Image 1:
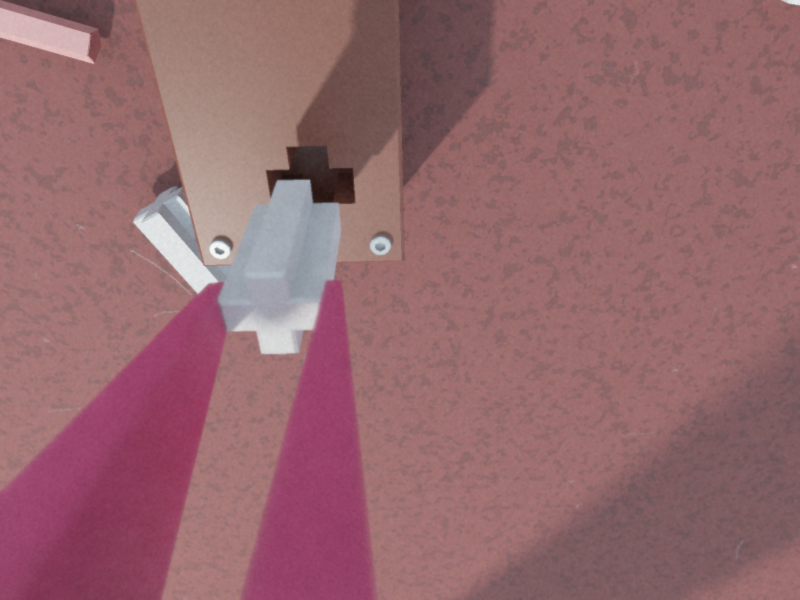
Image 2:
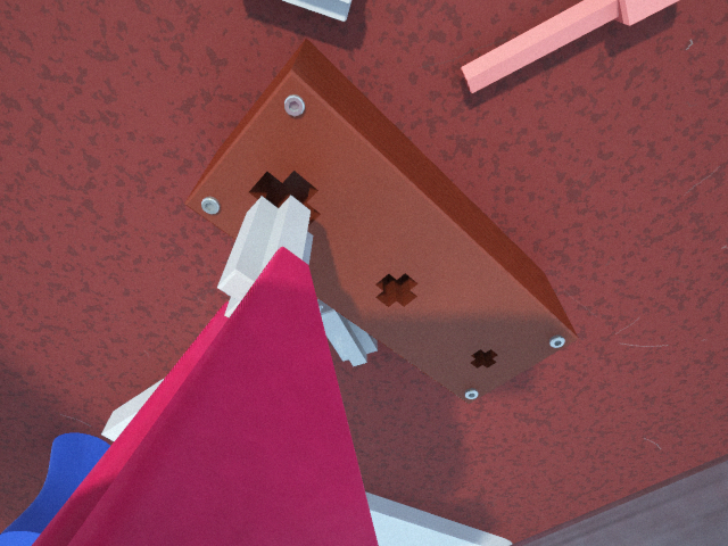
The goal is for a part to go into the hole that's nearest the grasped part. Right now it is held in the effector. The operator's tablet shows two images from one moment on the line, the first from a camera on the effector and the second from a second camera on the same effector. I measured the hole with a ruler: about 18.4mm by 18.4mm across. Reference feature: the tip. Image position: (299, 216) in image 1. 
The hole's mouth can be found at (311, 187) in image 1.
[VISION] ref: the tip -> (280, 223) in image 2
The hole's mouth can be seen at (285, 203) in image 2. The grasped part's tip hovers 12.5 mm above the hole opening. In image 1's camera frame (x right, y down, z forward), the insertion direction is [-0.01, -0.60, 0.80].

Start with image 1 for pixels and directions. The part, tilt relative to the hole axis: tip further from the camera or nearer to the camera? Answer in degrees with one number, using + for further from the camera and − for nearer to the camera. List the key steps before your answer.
Tip at (299, 216)
30 mm back along its center line: (274, 309)
If it were straight, that would be at (275, 308)
The difference has a component of 0.7 px further from the camera
At about 4.9 px/mm, that's 0.7 / 4.9 = 0.1 mm
Its tail end leans asin(0.1 / 30) = 0° that way
Final answer: 0
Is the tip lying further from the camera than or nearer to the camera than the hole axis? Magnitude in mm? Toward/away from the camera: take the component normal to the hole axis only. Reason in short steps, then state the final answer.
Image 1: tip at (299, 216), hole at (311, 187)
Image 2: tip at (280, 223), hole at (285, 203)
Let g be the gap along the axis, d the offset away from image 1's camera, and s the offset to the right in image 1
s ≈ -1.0 mm
In image 1 it looks 6.2 mm out along the axis: 0.46 g + 0.89 d + 0.01 s = 6.2
In image 2 it looks 5.1 mm out along the axis: 0.48 g - 0.61 d + 0.64 s = 5.1
Solving: g = 12.6 mm, d = 0.5 mm
Final answer: Further, 0.5 mm
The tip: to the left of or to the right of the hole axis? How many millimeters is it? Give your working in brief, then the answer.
Tip at (299, 216), hole at (311, 187)
Gap along the axis ≈ 12.5 mm
Pushed straight in, it lands at (306, 187)
Its miss has a component of 4.5 px to the left
Scale that way ≈ 4.75 px/mm
Offset = 4.5 / 4.75 = 0.9 mm
Final answer: Left, 0.9 mm
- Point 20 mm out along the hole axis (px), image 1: (299, 235)
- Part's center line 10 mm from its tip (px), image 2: (275, 244)
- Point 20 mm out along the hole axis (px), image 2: (274, 241)
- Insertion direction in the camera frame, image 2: [0.00, -0.61, 0.80]
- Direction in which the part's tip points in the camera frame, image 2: [0.00, -0.60, 0.80]
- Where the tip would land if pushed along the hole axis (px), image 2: (287, 200)
